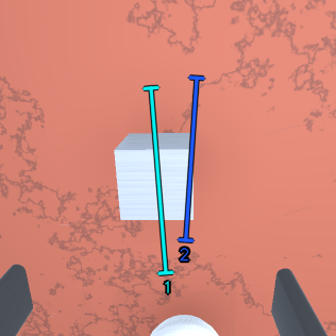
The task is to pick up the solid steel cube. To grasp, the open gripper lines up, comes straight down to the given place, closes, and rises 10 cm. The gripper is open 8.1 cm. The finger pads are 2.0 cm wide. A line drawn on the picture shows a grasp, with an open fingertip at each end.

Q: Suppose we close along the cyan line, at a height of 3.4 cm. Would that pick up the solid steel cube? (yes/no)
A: no
